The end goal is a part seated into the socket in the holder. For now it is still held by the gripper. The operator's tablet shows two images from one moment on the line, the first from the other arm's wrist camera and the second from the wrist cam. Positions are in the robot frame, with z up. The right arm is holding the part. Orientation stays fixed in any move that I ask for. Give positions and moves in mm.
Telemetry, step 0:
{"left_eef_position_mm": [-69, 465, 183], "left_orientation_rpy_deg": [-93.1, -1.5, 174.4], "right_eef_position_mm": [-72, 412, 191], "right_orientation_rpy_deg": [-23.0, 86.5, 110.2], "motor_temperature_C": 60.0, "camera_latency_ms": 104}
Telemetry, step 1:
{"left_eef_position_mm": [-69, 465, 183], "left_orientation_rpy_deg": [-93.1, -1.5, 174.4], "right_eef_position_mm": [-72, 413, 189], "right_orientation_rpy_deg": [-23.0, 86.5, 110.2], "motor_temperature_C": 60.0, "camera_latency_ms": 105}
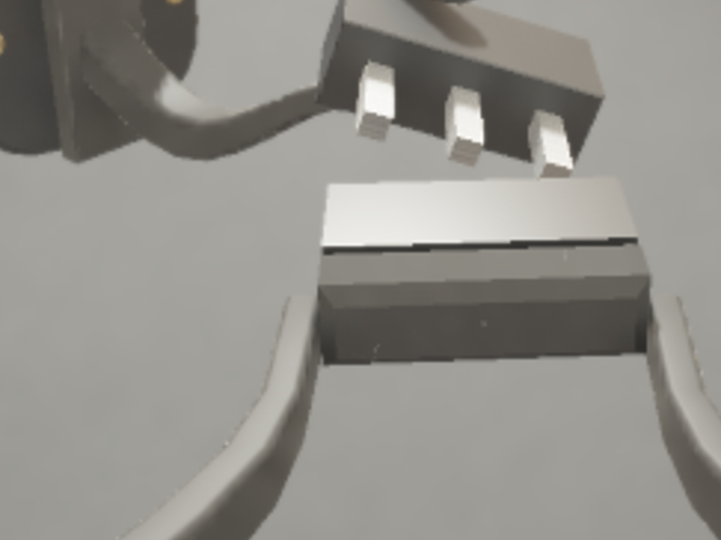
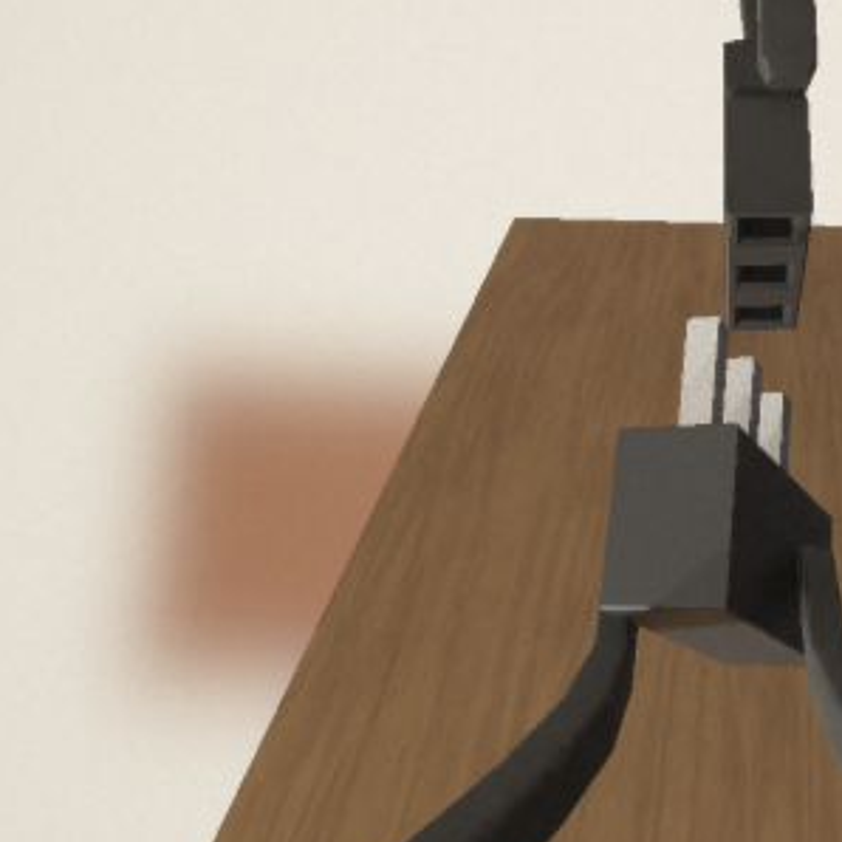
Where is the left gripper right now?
[-69, 465, 183]
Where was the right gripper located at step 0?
[-72, 412, 191]
